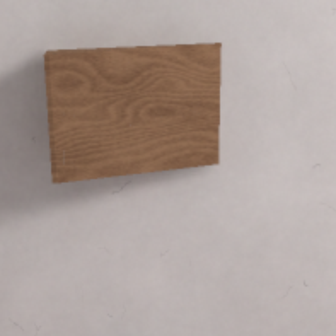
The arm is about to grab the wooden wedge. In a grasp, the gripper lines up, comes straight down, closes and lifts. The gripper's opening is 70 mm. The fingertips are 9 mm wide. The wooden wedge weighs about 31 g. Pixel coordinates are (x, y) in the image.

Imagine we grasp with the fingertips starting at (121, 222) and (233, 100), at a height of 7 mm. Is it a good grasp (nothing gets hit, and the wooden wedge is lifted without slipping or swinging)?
No
